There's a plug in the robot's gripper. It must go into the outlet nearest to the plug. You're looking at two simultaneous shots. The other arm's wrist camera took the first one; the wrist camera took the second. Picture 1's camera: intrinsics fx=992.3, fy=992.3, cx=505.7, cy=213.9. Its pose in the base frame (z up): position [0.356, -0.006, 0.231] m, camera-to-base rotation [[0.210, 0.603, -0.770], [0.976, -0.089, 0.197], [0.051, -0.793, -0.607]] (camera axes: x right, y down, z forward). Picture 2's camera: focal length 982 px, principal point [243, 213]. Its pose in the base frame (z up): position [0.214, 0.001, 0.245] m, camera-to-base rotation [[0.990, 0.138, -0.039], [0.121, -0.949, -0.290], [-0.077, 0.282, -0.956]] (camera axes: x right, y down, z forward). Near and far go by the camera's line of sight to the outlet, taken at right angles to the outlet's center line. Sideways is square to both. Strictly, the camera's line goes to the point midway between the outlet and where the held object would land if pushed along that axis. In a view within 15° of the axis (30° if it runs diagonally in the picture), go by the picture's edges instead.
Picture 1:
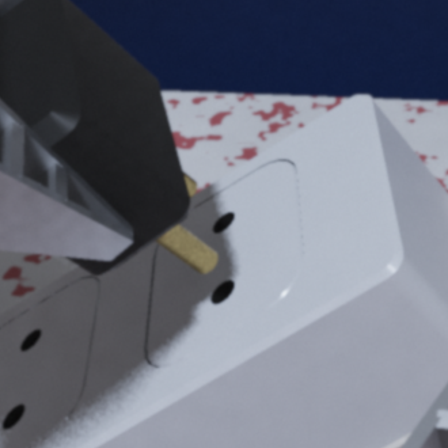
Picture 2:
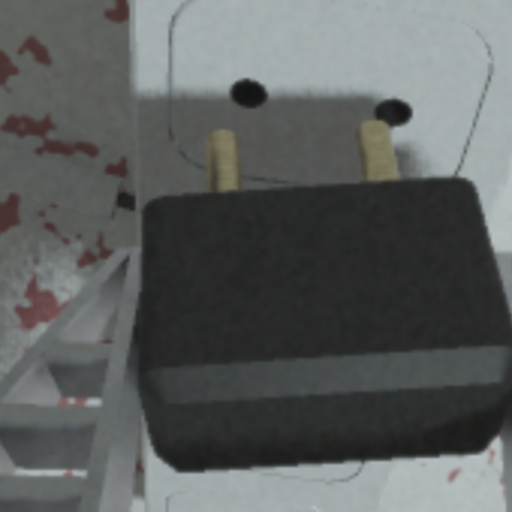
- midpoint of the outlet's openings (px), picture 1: [223, 255]
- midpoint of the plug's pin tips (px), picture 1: [199, 226]
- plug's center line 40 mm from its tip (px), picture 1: [14, 83]
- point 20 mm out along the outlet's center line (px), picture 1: [142, 181]
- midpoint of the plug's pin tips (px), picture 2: [297, 134]
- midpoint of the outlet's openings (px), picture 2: [320, 103]
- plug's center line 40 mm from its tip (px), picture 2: [328, 414]
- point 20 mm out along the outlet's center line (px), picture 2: [307, 217]
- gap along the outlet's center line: 6 mm
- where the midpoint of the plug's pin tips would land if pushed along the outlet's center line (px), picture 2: [301, 102]
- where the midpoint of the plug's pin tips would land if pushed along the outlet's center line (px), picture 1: [221, 247]

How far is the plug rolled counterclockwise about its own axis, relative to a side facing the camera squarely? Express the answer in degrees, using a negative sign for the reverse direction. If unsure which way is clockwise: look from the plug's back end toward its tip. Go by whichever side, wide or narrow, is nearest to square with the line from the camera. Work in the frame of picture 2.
-4

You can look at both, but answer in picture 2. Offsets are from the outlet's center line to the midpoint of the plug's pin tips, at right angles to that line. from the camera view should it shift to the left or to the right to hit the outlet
to the right

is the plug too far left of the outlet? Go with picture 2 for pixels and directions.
yes

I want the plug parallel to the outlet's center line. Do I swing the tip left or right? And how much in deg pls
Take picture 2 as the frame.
right, 10 degrees

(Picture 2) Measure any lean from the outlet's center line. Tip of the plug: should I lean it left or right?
Right.

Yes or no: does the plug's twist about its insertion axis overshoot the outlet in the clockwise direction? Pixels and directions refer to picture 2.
No

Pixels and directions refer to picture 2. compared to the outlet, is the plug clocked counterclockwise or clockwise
counterclockwise

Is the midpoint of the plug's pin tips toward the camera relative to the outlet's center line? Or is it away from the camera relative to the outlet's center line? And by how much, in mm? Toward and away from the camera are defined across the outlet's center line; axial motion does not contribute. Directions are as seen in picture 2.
0 mm
